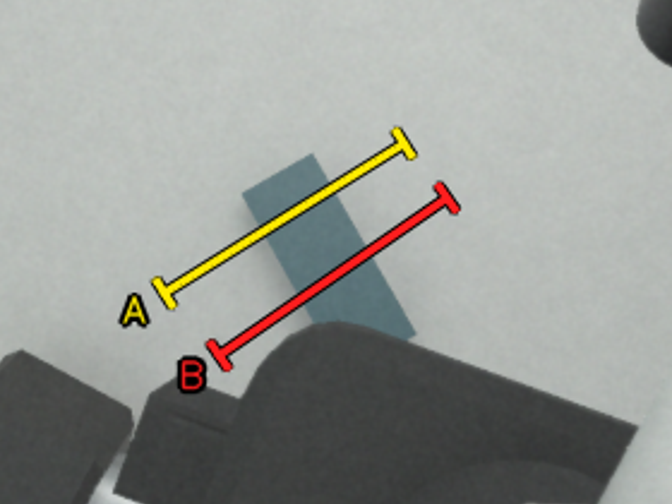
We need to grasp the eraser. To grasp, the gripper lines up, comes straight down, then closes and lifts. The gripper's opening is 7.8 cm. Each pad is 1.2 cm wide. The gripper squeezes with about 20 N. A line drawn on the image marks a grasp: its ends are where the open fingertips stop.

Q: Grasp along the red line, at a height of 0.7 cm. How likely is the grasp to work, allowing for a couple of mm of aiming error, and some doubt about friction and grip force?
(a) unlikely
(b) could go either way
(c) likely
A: c
